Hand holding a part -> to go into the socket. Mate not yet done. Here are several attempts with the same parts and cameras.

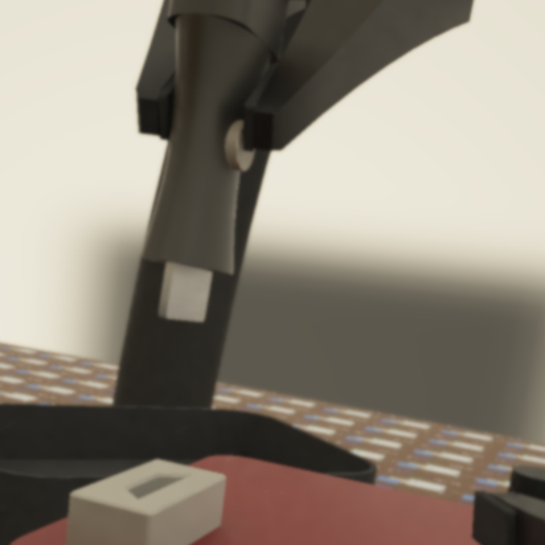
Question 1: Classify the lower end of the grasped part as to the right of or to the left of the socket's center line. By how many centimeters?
right, 0.12 cm
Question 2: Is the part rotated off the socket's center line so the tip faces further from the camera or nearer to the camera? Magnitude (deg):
nearer, 3°
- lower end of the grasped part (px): [179, 318]
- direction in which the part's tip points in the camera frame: [-0.17, 0.98, 0.14]
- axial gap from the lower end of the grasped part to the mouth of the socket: 2.82 cm

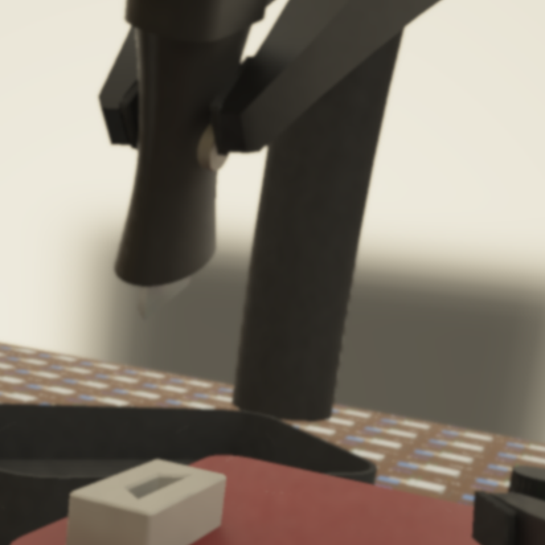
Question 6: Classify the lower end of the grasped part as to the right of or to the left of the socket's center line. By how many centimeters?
left, 0.20 cm
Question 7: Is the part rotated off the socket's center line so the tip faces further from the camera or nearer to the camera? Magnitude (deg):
further, 28°
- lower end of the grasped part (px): [160, 300]
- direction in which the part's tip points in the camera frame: [-0.13, 0.77, 0.62]
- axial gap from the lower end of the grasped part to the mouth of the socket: 3.08 cm

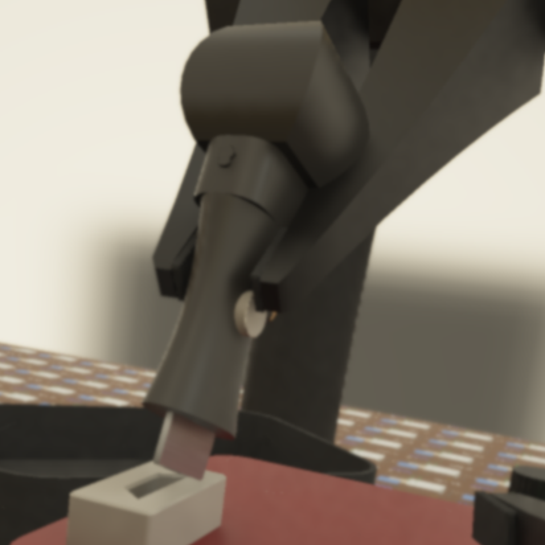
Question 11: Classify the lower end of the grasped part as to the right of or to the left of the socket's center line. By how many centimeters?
right, 0.33 cm
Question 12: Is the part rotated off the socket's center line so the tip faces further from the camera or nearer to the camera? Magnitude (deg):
nearer, 18°
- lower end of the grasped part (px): [175, 471]
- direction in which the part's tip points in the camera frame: [-0.28, 0.95, -0.13]
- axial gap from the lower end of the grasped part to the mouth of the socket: 0.41 cm

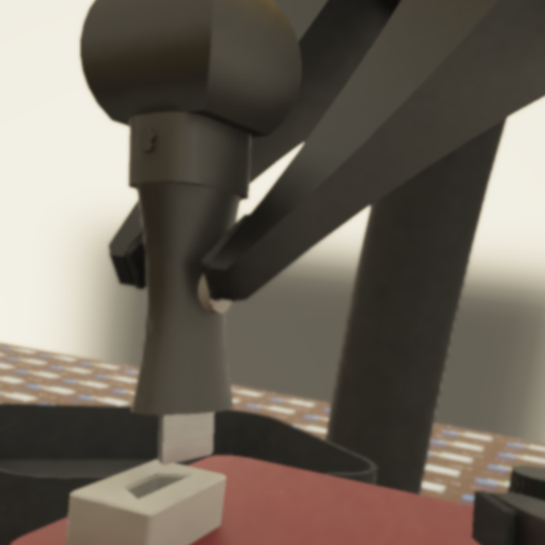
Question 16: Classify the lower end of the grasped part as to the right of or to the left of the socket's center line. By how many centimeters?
right, 0.43 cm
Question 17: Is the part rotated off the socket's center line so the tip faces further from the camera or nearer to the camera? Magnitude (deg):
nearer, 4°
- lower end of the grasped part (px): [182, 459]
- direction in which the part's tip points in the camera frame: [-0.03, 0.99, 0.12]
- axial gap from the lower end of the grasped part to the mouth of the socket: 0.53 cm

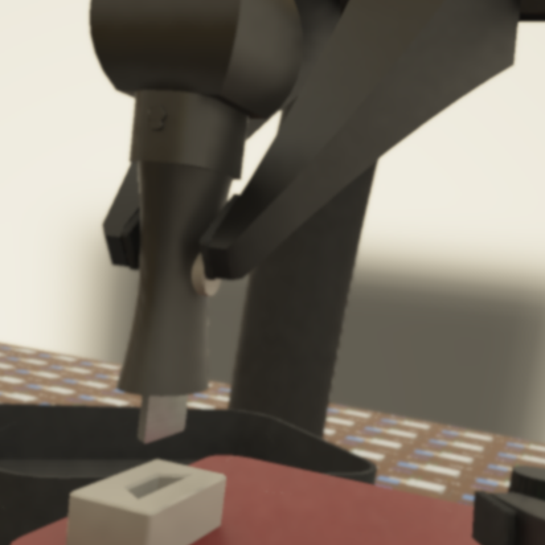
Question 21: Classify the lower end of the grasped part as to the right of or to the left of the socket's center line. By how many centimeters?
0.00 cm
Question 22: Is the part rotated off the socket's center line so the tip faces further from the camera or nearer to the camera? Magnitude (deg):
0°
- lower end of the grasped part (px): [159, 435]
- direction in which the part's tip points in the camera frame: [-0.11, 0.97, 0.19]
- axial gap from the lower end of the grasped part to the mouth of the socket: 0.82 cm

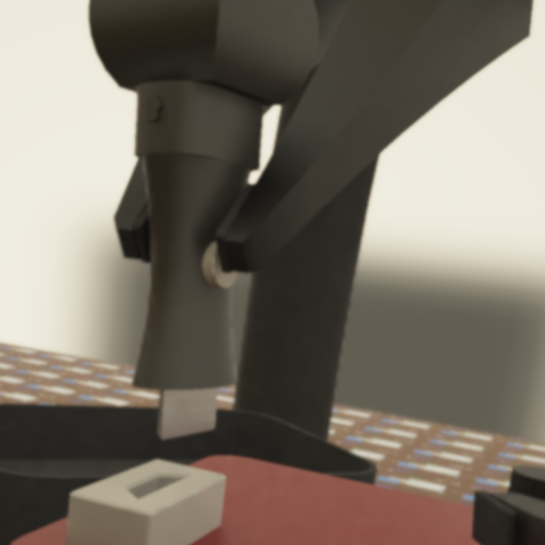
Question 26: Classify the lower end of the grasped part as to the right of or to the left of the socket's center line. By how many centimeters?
right, 0.40 cm
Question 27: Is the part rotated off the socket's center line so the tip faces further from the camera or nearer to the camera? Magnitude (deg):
nearer, 1°
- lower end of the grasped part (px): [183, 433]
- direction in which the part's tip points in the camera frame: [-0.06, 0.98, 0.17]
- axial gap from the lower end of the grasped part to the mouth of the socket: 0.96 cm

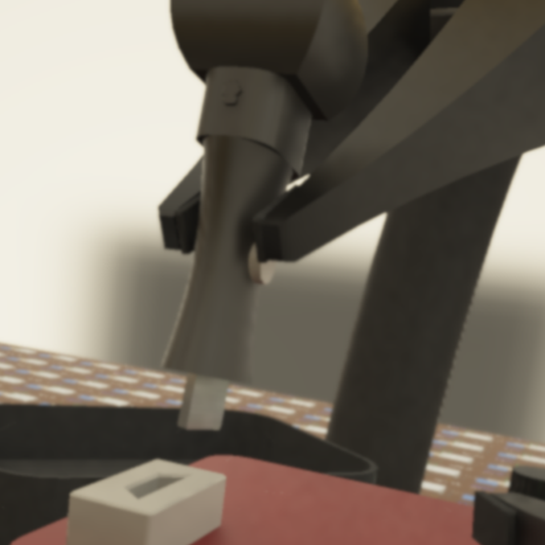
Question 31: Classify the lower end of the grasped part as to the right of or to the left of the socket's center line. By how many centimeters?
right, 0.61 cm
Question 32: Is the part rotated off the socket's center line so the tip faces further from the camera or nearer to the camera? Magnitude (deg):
nearer, 8°
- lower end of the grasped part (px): [197, 427]
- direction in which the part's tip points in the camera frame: [-0.19, 0.98, 0.05]
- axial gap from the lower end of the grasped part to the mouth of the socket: 1.16 cm

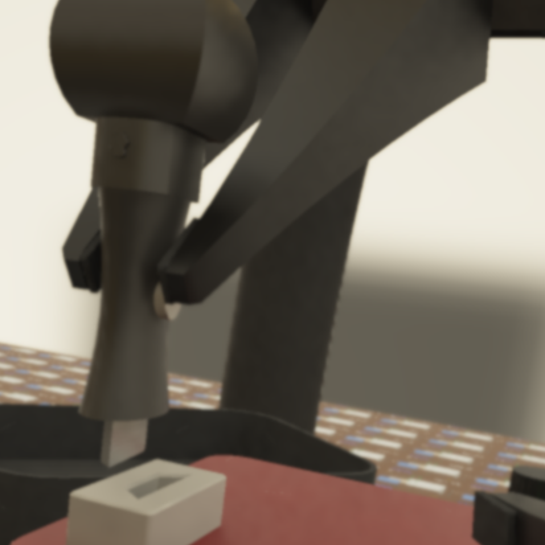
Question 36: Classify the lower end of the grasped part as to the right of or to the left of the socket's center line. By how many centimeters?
left, 0.59 cm
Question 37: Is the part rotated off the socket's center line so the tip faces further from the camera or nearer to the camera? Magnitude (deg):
0°
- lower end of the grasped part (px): [121, 457]
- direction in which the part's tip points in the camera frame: [-0.11, 0.97, 0.19]
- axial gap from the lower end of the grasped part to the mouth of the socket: 0.38 cm
